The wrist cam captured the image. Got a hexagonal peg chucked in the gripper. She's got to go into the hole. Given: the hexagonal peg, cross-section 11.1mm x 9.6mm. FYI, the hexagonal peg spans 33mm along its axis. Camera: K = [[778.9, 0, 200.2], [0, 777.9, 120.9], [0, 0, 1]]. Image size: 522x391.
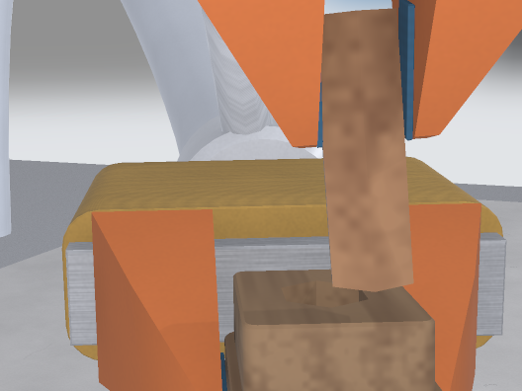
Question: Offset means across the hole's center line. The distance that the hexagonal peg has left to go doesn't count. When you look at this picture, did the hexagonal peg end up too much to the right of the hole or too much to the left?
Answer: right

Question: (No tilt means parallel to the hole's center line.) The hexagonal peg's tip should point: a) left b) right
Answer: a

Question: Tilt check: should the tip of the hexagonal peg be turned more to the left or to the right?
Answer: left

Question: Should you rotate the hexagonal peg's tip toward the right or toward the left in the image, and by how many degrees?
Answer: Toward the left, 3.3°

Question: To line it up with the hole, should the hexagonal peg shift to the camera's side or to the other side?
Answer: the other side

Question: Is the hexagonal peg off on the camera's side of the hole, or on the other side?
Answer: the camera's side

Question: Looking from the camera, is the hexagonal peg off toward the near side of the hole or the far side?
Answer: Near side
